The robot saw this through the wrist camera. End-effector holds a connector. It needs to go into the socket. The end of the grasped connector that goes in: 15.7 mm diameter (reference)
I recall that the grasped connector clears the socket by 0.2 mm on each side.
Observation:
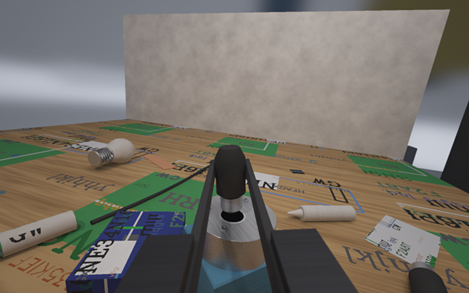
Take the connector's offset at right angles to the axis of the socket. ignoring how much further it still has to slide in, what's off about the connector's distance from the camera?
it's too far

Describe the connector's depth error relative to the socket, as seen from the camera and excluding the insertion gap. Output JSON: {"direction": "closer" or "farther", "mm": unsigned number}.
{"direction": "farther", "mm": 5}

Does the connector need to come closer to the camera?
Yes.

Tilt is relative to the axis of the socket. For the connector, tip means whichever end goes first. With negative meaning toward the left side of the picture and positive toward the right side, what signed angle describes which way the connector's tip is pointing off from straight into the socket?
+7°

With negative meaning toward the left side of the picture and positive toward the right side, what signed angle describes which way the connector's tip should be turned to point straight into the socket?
-7°

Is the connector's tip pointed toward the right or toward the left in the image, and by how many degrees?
Toward the right, 7°
